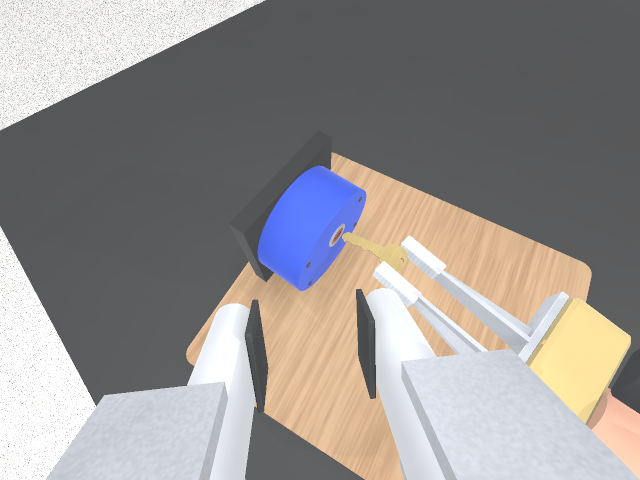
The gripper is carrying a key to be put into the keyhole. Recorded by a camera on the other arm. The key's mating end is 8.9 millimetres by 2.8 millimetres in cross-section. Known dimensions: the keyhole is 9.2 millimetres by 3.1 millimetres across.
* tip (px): [342, 235]
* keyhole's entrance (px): [337, 235]
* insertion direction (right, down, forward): [-0.81, -0.53, 0.25]
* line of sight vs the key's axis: 84.8°
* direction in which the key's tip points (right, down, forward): [-0.91, -0.40, 0.15]
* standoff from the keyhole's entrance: 3.1 mm
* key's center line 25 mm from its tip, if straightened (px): [369, 252]
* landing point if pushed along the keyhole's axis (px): [339, 233]
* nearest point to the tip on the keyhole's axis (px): [340, 237]

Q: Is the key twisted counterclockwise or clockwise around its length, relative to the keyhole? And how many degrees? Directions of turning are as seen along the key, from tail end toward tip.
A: Hard to tell from this view: somewhere between 9.0° counterclockwise and 51.0° counterclockwise. A closer look or another angle would help.

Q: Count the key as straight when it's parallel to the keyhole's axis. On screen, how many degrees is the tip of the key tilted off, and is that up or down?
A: 9.1°, down

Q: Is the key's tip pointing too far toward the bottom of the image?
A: Yes

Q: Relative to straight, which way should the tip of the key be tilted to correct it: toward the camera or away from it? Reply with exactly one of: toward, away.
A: away

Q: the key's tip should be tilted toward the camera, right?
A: no

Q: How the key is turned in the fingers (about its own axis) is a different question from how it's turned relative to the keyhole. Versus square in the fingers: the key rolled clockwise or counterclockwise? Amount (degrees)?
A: Hard to tell from this view: probably between 15.0° clockwise and 27.0° counterclockwise. I'd look again from closer, or from another side.

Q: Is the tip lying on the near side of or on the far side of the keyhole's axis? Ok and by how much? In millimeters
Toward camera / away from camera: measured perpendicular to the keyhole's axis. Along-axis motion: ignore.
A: Hard to tell from this view: probably between 1.0 mm to the near side and 15.0 mm to the far side. I'd look again from closer, or from another side.
